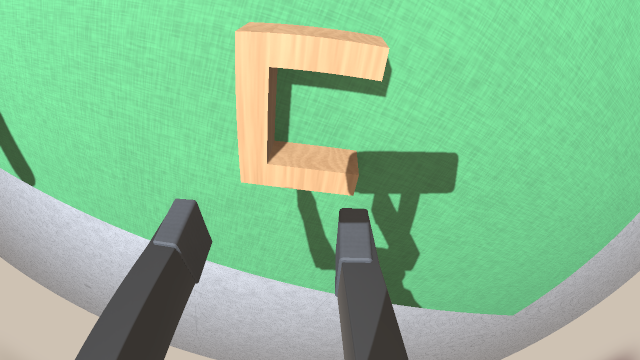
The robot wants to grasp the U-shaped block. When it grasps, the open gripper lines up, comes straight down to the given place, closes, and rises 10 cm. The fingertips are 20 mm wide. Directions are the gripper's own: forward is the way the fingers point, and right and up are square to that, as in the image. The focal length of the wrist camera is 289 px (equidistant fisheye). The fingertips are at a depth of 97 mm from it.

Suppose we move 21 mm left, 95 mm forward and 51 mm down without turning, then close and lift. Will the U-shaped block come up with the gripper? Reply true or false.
false
